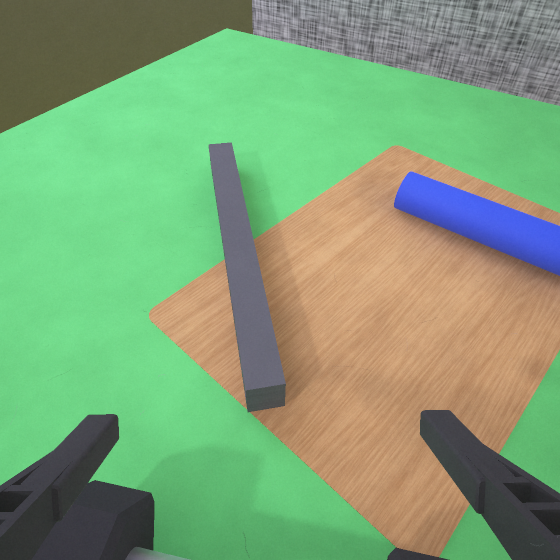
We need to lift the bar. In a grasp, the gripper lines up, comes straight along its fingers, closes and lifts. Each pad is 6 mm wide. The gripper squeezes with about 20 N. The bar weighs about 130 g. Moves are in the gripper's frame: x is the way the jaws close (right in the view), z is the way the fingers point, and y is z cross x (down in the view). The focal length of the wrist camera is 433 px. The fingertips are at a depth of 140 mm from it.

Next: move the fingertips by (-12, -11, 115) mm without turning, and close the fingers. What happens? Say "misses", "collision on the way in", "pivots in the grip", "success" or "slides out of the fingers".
misses

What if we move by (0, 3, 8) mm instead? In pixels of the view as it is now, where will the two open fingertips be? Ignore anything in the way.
(128, 425) and (411, 421)

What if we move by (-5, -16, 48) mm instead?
(145, 339) and (371, 337)

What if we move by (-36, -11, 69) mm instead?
(91, 339) and (296, 337)
